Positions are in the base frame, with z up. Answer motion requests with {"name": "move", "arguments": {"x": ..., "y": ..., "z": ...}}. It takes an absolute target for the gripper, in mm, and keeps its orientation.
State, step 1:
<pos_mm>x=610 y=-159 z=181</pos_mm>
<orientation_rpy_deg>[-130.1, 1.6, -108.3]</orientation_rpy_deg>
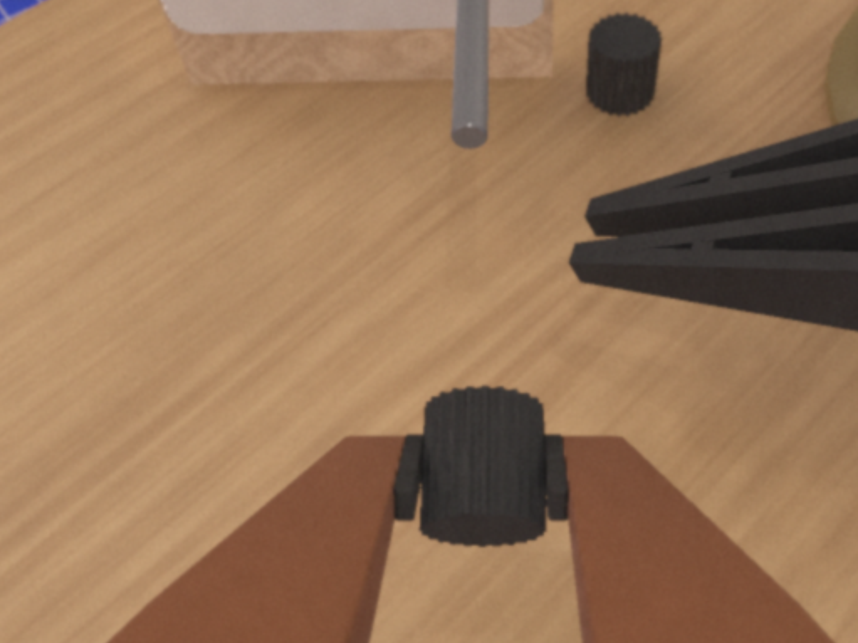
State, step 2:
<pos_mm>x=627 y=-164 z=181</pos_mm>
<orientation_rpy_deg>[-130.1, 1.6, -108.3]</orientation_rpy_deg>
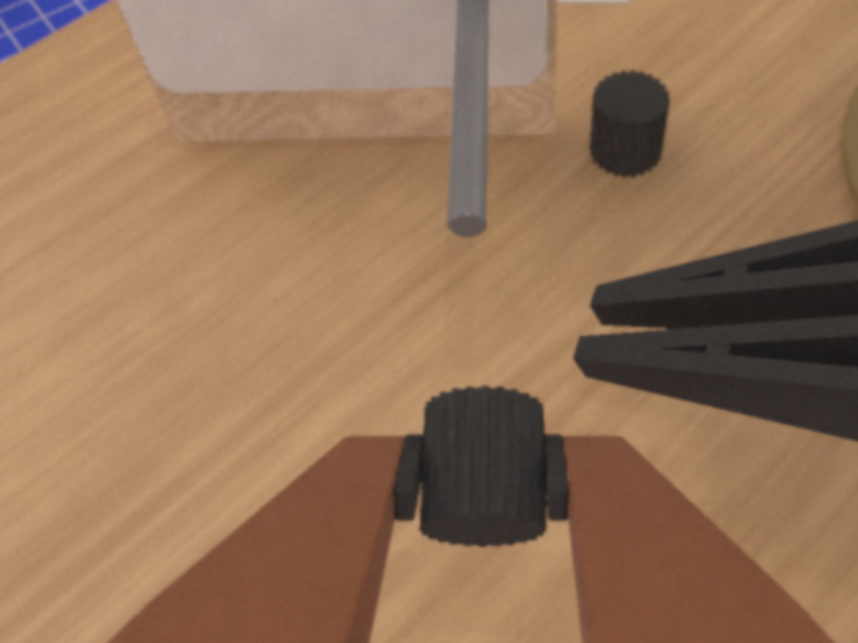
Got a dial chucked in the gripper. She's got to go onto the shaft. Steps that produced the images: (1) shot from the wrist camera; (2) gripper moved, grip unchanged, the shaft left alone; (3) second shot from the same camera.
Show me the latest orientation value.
[-130.1, 1.6, -108.3]

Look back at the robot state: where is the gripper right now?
x=627 y=-164 z=181
